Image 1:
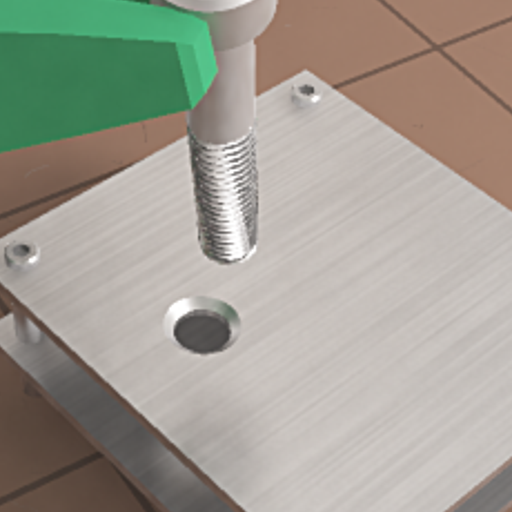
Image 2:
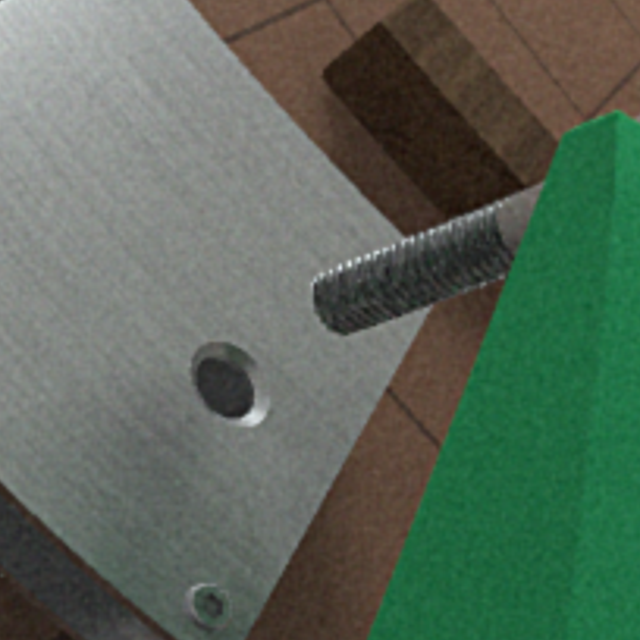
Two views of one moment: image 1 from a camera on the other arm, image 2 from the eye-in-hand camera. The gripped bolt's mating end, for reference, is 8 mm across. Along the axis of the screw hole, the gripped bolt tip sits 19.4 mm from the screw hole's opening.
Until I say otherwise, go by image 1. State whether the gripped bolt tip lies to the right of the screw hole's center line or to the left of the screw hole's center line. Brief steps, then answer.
Tip at (228, 240), screw hole at (202, 324)
Gap along the axis ≈ 19.4 mm
Pushed straight in, it lands at (221, 339)
Its miss has a component of 20.0 px right
Scale that way ≈ 6.91 px/mm
Offset = 20.0 / 6.91 = 2.9 mm
So: right
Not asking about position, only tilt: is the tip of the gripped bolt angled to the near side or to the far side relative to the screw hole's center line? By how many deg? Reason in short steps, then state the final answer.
Tip at (228, 240)
30 mm back along its center line: (219, 90)
If it were straight, that would be at (243, 42)
The difference has a component of 41.0 px to the near side
At about 5.65 px/mm, that's 41.0 / 5.65 = 7.3 mm
Its back end leans asin(7.3 / 30) = 14° that way, so its tip points to the far side
So: far side, 14°
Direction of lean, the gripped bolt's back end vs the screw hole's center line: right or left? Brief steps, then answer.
Tip at (228, 240)
30 mm back along its center line: (219, 90)
If it were straight, that would be at (243, 42)
The difference has a component of 21.2 px left
At about 9.12 px/mm, that's 21.2 / 9.12 = 2.3 mm
Its back end leans asin(2.3 / 30) = 4° that way, so its tip points right
So: left
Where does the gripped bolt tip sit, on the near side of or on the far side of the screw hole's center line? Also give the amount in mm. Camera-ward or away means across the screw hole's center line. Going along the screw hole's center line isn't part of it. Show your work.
Image 1: tip at (228, 240), screw hole at (202, 324)
Image 2: tip at (331, 305), screw hole at (230, 383)
Let g be the gap along the axis, d the offset away from image 1's camera, and s the offset to the right in image 1
s ≈ 2.9 mm
In image 1 it looks 11.1 mm out along the axis: 0.67 g + 0.74 d - 0.01 s = 11.1
In image 2 it looks 15.1 mm out along the axis: 0.63 g - 0.67 d + 0.38 s = 15.1
Solving: g = 19.5 mm, d = -2.6 mm
So: near side, 2.6 mm
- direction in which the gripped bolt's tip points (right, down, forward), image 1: [0.06, 0.37, 0.93]
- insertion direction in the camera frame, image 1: [-0.04, 0.58, 0.81]
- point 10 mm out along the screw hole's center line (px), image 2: (274, 355)
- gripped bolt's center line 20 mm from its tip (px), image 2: (474, 250)
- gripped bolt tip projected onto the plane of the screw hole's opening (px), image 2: (242, 363)
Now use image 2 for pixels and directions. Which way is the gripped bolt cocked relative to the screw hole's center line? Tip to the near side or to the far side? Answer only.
near side
